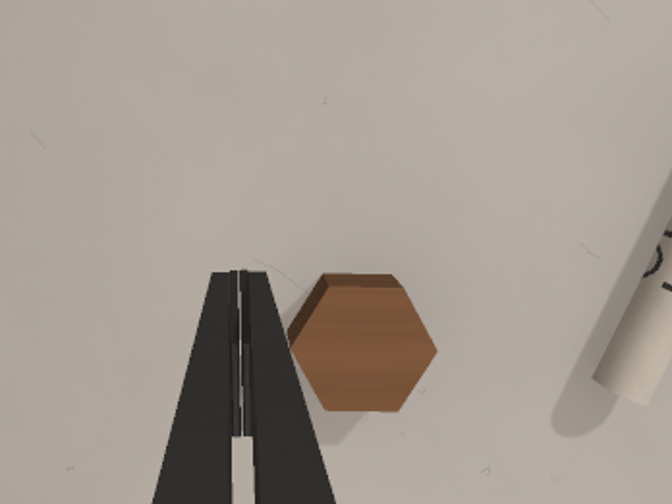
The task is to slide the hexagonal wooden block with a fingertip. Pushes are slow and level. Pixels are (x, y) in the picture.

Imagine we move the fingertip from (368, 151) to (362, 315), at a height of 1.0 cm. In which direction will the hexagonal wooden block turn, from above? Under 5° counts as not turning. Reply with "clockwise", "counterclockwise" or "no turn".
no turn
